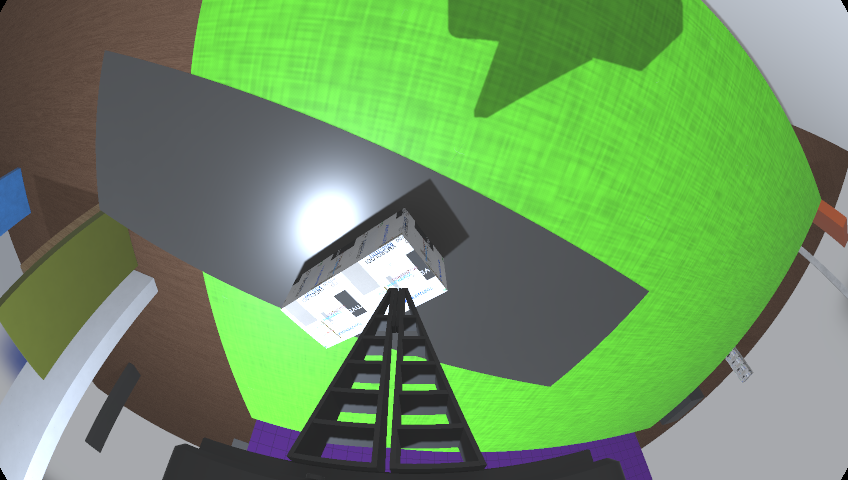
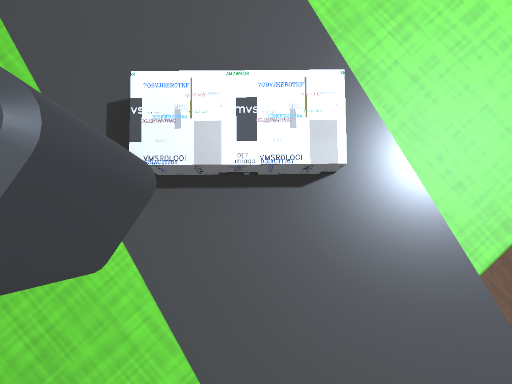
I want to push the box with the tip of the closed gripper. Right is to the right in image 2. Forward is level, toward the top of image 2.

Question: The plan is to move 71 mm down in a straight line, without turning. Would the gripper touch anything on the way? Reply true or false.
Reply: false
